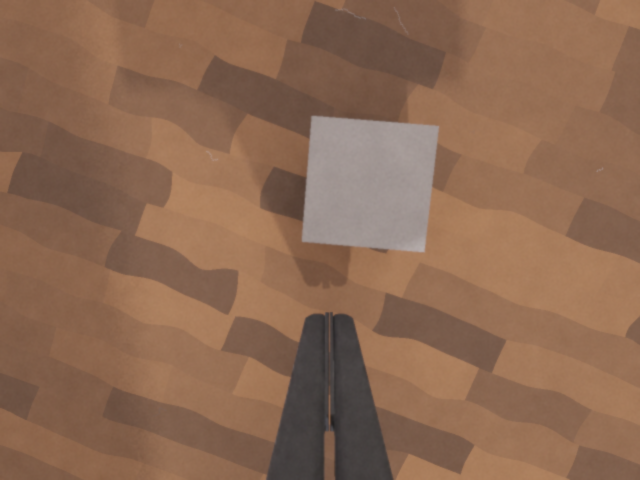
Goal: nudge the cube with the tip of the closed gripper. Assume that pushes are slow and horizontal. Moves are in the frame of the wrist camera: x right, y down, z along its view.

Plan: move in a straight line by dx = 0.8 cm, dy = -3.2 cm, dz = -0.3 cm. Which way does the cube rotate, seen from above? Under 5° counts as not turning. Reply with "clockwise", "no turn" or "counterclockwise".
no turn
